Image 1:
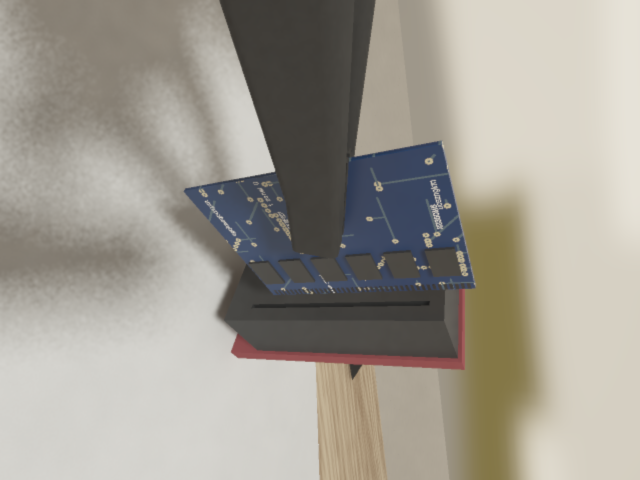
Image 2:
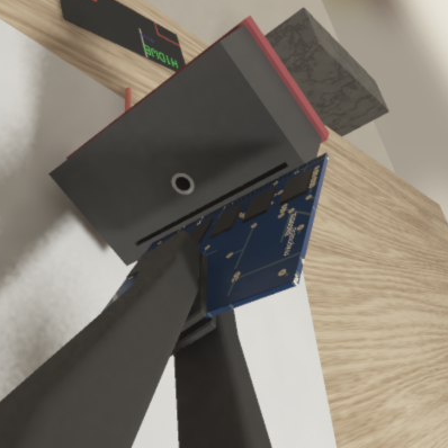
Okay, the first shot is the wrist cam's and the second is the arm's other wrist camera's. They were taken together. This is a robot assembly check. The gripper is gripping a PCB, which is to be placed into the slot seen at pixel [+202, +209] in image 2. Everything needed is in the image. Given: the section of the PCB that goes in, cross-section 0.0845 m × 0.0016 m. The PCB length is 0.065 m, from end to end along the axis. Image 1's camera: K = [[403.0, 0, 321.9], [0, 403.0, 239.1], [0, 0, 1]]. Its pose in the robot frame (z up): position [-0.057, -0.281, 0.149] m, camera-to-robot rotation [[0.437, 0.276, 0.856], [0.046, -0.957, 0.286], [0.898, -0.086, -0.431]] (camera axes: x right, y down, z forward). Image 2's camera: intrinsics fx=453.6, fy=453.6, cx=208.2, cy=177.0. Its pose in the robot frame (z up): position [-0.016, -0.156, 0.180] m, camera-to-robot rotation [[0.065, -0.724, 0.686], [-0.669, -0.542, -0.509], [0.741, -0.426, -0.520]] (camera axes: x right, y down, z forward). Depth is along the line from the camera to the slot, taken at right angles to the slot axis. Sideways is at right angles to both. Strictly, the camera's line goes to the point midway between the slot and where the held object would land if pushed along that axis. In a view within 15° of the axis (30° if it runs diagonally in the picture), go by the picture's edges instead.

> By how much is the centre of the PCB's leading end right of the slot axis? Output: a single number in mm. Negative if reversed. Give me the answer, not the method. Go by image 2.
8.3

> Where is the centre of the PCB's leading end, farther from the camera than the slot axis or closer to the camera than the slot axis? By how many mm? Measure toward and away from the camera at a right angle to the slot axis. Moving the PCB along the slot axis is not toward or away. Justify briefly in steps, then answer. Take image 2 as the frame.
Image 2: leading end at [229, 204], slot at [202, 209]
Image 1: leading end at [363, 290], slot at [331, 304]
Let g be the gap along the axis, d the offset away from image 2's camera, and s the offset to the right in image 2
s ≈ 8.3 mm
In image 2 it looks -6.9 mm out along the axis: 0.61 g + 0.79 d - 0.03 s = -6.9
In image 1 it looks 13.8 mm across the axis (right is positive): -0.96 d - 0.27 s = 13.8
Solving: g = 10.7 mm, d = -16.7 mm
=> Closer, 16.7 mm
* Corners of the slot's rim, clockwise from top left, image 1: [255, 304], [426, 300], [425, 305], [253, 308]
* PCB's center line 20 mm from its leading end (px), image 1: [346, 261]
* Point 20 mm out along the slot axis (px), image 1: [313, 279]
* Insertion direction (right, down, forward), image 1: [0.39, 0.63, 0.68]
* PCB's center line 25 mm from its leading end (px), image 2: [208, 243]
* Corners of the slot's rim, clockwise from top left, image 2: [136, 241], [282, 163], [285, 168], [139, 245]
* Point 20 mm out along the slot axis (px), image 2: [185, 236]
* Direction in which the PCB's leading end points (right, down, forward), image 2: [0.32, -0.46, 0.83]
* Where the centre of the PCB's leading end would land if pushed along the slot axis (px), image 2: [237, 191]
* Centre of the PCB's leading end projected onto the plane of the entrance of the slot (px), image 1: [371, 304]

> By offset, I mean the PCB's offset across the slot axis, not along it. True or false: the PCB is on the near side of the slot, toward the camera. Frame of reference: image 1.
True

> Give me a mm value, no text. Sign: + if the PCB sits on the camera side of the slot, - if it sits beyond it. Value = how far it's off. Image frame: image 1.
11.6
